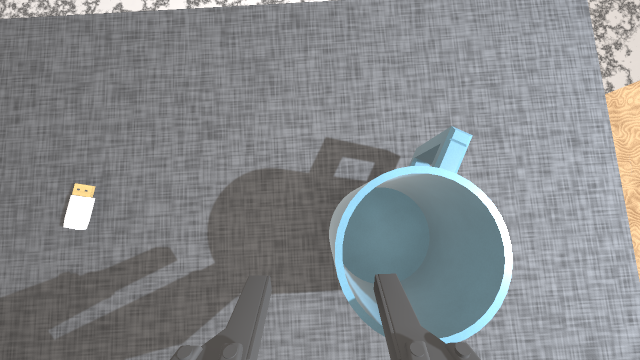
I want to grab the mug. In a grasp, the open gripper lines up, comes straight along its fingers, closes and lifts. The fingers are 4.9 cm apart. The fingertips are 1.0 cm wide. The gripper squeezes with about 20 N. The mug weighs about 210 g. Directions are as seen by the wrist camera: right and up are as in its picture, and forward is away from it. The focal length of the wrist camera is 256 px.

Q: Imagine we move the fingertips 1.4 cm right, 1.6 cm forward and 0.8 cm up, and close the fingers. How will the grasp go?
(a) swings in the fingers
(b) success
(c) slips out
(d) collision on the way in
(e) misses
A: b

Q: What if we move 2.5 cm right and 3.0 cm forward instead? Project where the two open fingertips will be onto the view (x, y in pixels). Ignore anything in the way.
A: (323, 262) and (406, 261)

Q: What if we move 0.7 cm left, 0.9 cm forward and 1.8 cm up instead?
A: (260, 240) and (356, 239)

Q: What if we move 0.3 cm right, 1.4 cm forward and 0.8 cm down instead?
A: (282, 287) and (374, 286)

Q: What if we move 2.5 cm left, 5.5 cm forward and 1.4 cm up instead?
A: (250, 230) and (321, 229)

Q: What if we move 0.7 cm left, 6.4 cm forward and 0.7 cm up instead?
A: (278, 237) and (346, 237)

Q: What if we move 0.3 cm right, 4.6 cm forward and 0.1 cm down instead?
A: (289, 256) and (364, 255)
